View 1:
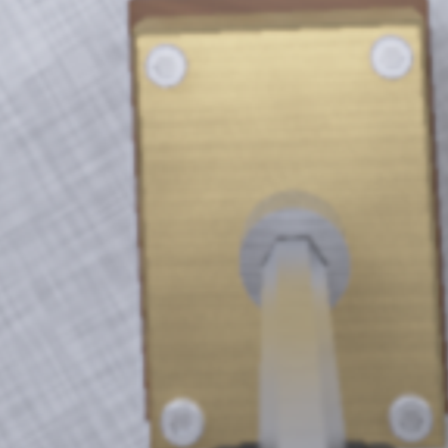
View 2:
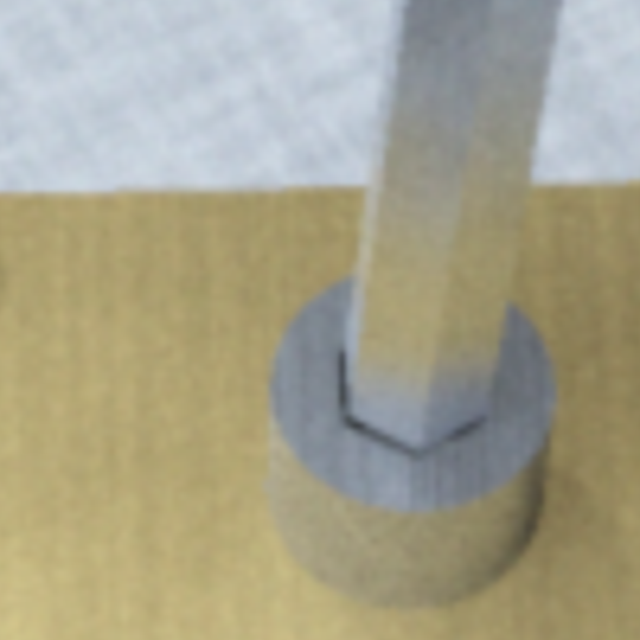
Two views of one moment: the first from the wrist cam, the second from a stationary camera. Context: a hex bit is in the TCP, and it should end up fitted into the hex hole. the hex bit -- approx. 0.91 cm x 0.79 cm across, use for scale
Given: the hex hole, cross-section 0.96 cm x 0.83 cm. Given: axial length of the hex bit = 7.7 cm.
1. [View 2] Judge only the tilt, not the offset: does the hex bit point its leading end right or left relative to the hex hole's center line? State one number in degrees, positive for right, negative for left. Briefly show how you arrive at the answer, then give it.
Leading end at [415, 386]
30 mm back along its center line: [461, 90]
If it were straight, that would be at [438, 93]
The difference has a component of 23.5 px right
At about 19.3 px/mm, that's 23.5 / 19.3 = 1.2 mm
Its tail end leans asin(1.2 / 30) = 2° that way, so its leading end points left
Answer: -2
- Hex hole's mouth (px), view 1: [294, 264]
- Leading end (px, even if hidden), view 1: [293, 266]
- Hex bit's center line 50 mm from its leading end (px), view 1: [300, 414]
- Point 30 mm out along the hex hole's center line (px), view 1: [296, 332]
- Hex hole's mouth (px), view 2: [412, 386]
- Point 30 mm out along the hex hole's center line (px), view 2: [435, 93]
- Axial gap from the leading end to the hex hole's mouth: 0.3 mm
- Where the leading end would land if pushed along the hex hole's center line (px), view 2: [414, 389]
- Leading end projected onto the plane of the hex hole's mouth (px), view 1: [293, 265]
